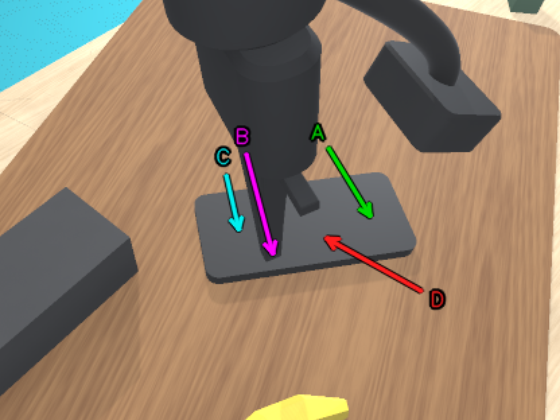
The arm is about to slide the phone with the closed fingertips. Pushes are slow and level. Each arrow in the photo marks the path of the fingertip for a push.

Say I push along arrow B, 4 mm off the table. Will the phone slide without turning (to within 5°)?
No
